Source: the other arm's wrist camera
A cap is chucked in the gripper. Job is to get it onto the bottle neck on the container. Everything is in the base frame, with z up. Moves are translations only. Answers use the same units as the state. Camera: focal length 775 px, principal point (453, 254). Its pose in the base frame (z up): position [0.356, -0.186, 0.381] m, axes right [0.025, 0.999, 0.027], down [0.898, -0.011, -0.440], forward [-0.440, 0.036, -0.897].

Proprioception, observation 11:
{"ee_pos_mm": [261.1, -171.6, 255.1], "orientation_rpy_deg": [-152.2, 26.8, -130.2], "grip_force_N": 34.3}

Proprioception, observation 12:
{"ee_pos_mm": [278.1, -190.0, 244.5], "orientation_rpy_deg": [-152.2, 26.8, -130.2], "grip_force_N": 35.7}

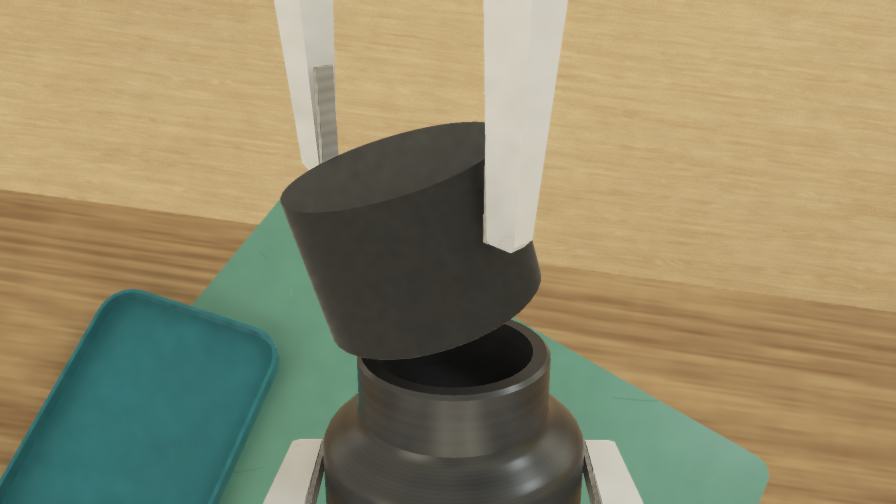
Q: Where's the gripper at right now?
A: [278.1, -190.0, 244.5]
